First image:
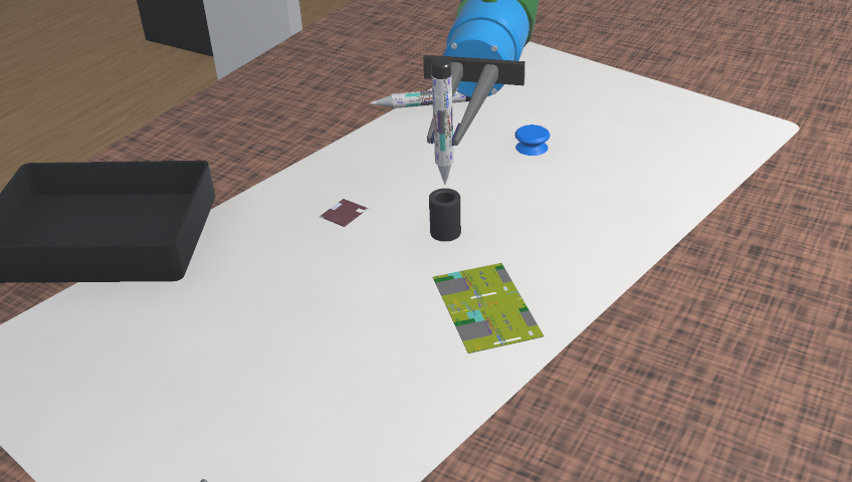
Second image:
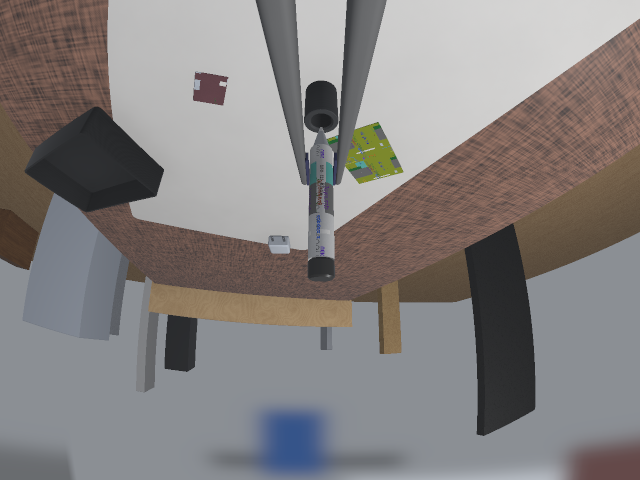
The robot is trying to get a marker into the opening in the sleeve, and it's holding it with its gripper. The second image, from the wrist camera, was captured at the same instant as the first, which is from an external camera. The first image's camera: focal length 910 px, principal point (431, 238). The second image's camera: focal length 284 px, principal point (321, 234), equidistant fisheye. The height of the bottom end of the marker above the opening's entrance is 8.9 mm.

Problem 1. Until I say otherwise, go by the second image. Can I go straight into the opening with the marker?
No. Move the marker 4 mm away from the viewer. Then guide it straight in.
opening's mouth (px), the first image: (444, 196)
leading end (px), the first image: (445, 184)
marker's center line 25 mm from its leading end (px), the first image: (444, 156)
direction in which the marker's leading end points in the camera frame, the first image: [0.04, 0.80, 0.60]
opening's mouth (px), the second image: (321, 122)
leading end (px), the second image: (321, 127)
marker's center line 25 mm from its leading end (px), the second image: (321, 156)
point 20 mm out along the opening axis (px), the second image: (321, 142)
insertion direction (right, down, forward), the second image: [0.00, -0.92, 0.39]
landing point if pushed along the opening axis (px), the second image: (321, 118)
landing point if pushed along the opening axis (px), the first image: (445, 193)
